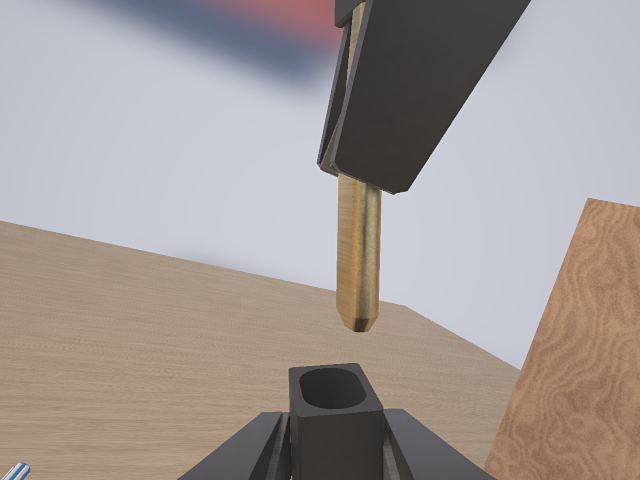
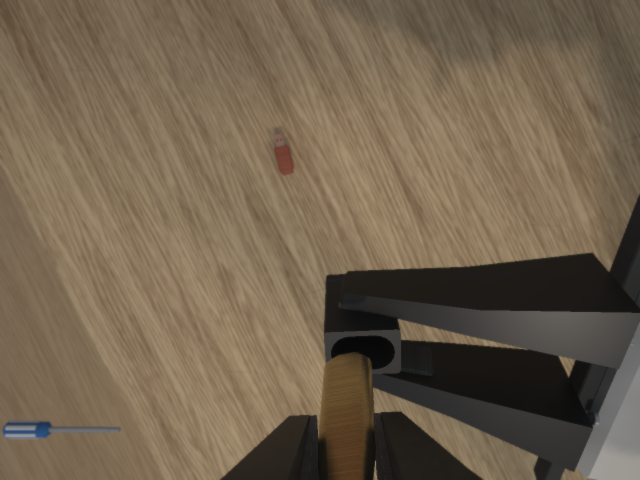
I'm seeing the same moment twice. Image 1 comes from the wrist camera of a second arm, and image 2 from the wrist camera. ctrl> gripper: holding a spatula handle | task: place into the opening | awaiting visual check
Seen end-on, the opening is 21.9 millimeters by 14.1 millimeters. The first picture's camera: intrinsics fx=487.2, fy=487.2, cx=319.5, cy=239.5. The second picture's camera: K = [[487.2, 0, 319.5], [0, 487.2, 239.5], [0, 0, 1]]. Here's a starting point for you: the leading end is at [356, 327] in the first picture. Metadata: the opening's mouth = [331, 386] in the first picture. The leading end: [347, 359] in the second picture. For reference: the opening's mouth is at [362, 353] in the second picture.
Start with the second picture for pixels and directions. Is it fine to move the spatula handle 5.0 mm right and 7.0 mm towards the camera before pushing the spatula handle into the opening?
Not yet. That move goes the wrong way. Swing the spatula handle's back end 2.3° away from the camera, pivoting on its leading end. Turn it 11.0° clockwise, as seen from its back end. Move the spatula handle 5.0 mm right and 7.0 mm away from the camera. Then push it straight in.
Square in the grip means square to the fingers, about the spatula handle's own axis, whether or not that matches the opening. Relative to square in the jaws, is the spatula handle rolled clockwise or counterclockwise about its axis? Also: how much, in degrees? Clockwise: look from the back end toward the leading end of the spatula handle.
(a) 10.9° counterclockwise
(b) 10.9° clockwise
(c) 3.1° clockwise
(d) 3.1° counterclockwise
a
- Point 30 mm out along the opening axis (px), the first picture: [329, 256]
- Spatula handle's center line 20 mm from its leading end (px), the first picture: [358, 243]
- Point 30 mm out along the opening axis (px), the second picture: [368, 417]
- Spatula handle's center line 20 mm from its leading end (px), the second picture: [347, 402]
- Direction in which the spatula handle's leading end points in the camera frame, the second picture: [0.06, -0.37, 0.93]
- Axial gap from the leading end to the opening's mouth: 11.9 mm
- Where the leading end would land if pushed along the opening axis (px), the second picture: [347, 336]
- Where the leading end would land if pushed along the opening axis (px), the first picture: [356, 375]
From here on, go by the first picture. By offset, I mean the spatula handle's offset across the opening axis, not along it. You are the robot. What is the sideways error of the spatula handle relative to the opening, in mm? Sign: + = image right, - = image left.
+5.9 mm
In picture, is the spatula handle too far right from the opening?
Yes
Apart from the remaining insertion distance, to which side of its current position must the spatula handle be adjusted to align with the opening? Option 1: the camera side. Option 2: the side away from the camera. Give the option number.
1
